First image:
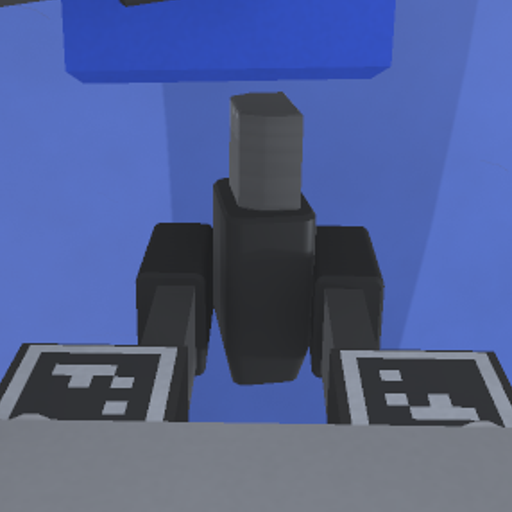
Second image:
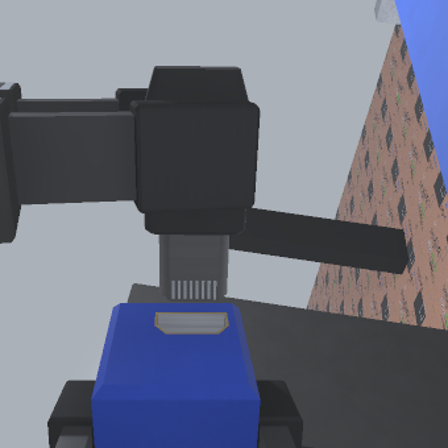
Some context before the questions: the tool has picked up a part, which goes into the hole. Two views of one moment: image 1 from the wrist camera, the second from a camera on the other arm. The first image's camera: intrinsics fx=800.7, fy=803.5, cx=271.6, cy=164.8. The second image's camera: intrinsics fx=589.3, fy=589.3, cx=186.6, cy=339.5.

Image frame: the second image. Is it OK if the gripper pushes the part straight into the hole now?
Yes. It's lined up and straight, so slide it straight in.

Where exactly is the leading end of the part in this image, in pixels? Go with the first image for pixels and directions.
(264, 102)

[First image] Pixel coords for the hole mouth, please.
(266, 56)

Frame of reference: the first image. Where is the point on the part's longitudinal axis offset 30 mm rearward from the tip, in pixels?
(259, 310)

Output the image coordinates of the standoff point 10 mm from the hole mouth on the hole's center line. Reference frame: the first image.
(264, 132)

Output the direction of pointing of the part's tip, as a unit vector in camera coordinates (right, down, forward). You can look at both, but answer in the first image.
[0.02, -0.95, -0.31]

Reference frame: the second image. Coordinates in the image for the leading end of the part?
(193, 293)

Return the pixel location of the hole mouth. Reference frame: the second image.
(191, 323)

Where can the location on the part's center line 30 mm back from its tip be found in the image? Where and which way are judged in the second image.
(195, 120)

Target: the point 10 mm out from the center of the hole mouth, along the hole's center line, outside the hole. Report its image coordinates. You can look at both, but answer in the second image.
(192, 273)

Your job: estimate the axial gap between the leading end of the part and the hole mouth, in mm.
6 mm

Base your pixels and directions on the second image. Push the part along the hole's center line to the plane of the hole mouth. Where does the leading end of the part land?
(192, 323)

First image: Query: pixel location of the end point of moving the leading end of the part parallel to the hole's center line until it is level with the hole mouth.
(265, 56)
